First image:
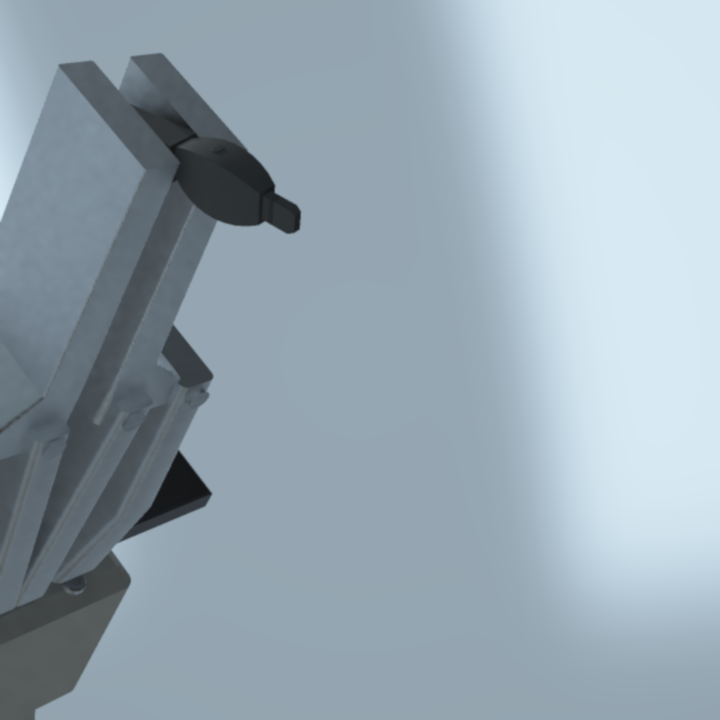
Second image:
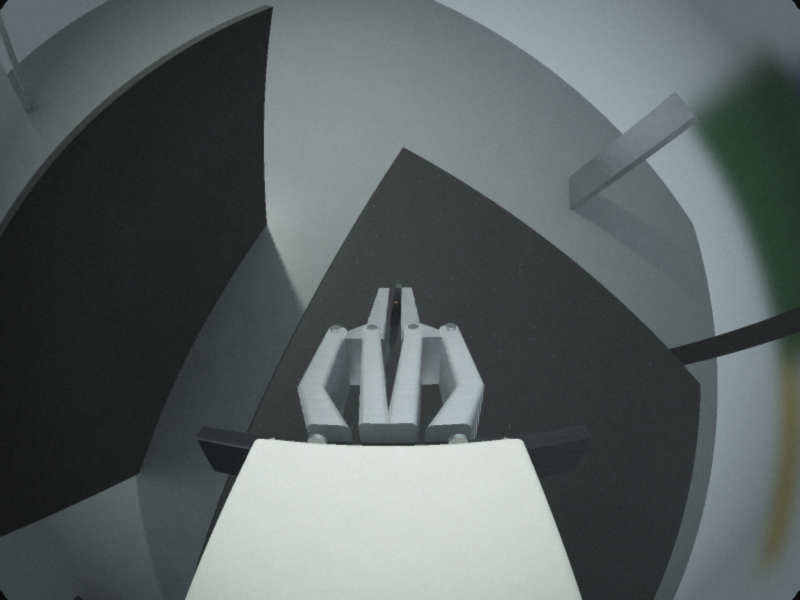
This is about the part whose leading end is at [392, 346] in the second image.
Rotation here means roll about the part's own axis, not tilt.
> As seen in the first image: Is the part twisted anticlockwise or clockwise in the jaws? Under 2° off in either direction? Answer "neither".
anticlockwise
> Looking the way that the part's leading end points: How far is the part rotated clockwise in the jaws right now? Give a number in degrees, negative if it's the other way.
+12.3
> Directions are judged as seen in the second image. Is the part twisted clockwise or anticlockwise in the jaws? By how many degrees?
12.3° clockwise
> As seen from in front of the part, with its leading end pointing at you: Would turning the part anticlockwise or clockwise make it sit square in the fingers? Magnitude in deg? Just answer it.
12.3° clockwise
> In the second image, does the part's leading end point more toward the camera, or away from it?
away
